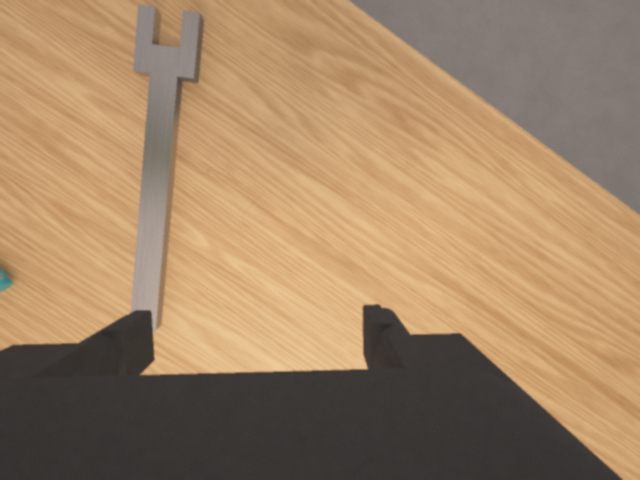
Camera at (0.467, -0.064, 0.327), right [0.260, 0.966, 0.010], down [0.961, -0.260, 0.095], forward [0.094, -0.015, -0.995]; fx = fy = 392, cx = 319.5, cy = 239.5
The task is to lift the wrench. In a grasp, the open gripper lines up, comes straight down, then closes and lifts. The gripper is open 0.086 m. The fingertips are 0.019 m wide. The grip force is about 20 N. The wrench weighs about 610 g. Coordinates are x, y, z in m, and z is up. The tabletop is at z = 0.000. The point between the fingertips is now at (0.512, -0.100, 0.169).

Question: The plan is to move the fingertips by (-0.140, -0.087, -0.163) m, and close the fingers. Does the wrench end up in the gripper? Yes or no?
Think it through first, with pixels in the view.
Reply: Open fingertips: (80, 129) and (189, 126)
Their height above the table: 0.006 m
Way in: clear.
The fingers overlap it by 0.006 m from their tips.
Width at the pads: 0.021 m
Once gripped, the pads press on it head-on.
Weight: about 610 g
Center of mass: (159, 162), 0.028 m horizontally from the middle of where it's gripped
The pads can hold that.
Answer: Yes

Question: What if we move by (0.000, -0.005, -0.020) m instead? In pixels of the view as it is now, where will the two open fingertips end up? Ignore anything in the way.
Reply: (161, 324) and (347, 319)

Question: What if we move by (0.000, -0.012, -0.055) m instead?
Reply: (174, 307) and (329, 303)

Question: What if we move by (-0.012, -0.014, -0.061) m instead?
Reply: (168, 286) and (320, 282)

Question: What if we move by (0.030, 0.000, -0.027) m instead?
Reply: (195, 374) and (371, 369)
